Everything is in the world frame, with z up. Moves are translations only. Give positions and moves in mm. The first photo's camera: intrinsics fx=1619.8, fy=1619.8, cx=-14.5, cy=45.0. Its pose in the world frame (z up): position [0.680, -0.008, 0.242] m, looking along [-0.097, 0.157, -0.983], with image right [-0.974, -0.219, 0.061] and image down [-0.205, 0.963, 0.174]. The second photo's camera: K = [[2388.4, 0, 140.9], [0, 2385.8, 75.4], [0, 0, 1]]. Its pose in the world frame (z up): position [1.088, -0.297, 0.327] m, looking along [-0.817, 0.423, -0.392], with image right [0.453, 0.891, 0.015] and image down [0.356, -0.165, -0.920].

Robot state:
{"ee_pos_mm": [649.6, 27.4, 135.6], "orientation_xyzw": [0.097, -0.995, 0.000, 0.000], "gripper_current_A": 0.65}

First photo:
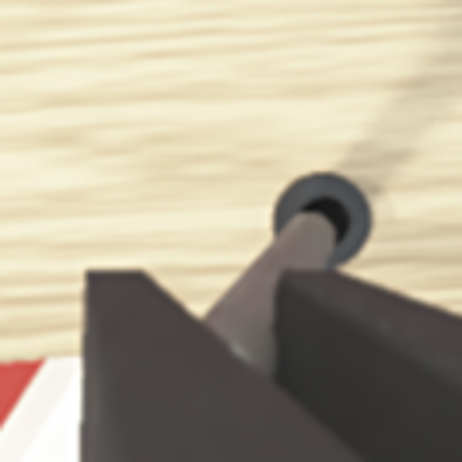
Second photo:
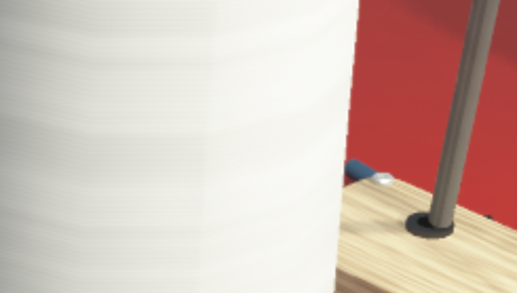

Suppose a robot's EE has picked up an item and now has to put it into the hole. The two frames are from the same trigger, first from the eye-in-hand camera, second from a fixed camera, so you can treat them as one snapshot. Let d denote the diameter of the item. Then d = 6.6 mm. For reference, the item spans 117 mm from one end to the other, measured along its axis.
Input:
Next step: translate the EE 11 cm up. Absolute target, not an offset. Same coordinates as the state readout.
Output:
[649.6, 27.4, 245.6]
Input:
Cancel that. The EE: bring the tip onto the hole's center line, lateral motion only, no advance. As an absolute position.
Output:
[647.8, 25.3, 135.6]
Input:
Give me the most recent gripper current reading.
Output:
0.65 A
